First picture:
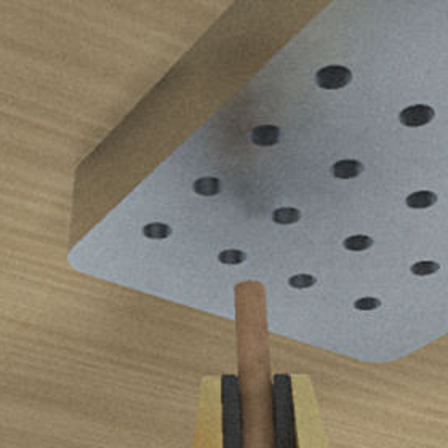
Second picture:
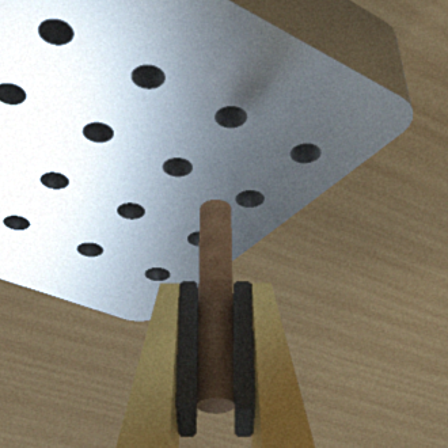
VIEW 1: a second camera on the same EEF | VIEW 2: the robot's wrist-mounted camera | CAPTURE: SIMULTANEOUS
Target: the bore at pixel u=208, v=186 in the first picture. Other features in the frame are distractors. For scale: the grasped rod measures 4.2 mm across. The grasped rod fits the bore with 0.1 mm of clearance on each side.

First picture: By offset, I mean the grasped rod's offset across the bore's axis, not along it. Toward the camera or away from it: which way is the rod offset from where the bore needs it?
Away
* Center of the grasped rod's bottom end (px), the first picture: [249, 288]
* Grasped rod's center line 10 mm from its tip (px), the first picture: [253, 359]
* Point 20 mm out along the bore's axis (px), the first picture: [211, 326]
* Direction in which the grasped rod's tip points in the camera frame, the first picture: [0.00, -0.74, 0.67]
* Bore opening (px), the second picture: [249, 198]
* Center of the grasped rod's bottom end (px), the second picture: [215, 208]
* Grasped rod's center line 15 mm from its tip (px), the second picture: [215, 310]
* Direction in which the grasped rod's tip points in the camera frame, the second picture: [0.00, -0.74, 0.67]
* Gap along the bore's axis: 9.4 mm
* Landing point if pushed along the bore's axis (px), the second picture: [215, 154]
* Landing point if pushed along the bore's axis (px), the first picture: [246, 228]
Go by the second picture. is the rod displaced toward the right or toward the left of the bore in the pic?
toward the left
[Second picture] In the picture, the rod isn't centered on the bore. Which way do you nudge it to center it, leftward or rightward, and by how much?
Rightward, 4.8 mm
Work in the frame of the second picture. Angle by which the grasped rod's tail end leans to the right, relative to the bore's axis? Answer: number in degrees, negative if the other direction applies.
0
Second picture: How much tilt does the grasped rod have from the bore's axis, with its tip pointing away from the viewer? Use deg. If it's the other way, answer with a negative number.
0
